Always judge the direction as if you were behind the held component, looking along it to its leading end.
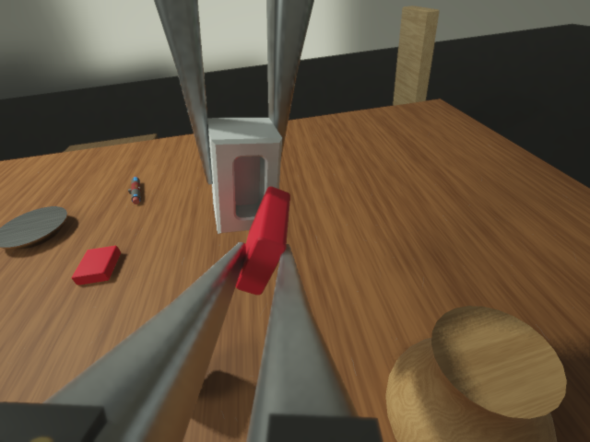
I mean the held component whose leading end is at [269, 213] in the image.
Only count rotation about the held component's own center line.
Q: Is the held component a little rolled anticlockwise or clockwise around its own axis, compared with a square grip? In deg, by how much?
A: clockwise, 21.9°

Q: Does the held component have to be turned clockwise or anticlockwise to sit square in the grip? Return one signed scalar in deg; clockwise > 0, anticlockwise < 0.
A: -21.9
